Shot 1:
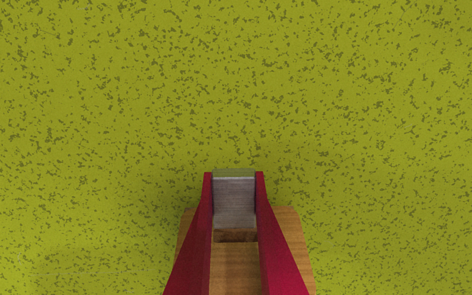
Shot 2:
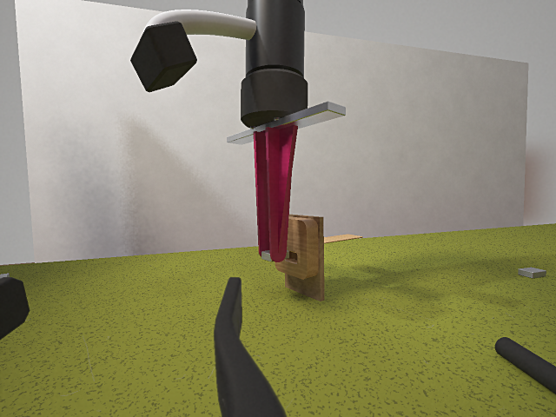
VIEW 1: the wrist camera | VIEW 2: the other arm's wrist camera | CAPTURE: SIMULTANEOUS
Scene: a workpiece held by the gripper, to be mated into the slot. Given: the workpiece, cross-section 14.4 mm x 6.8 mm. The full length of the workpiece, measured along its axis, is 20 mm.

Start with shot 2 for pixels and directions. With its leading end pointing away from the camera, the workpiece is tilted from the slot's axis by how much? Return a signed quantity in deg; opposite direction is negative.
0

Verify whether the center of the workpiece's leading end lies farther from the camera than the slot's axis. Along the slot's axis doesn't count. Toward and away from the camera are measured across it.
No

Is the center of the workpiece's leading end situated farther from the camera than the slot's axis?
No

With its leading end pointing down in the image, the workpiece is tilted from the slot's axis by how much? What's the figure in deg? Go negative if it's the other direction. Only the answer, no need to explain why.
0
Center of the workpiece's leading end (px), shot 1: x=234, y=223
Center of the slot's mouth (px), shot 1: x=236, y=233
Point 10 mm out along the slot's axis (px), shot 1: x=236, y=209
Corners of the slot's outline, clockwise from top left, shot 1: x=213, y=225, x=258, y=225, x=260, y=240, x=212, y=241
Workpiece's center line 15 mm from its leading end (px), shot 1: x=233, y=185
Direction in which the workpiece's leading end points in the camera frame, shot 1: [0.01, 0.90, 0.44]
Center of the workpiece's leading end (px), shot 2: x=284, y=253
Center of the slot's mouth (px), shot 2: x=290, y=256
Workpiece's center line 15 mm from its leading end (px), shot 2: x=270, y=255
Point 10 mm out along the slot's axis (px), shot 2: x=282, y=258
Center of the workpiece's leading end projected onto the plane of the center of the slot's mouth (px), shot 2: x=291, y=251
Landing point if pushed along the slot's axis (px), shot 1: x=234, y=241
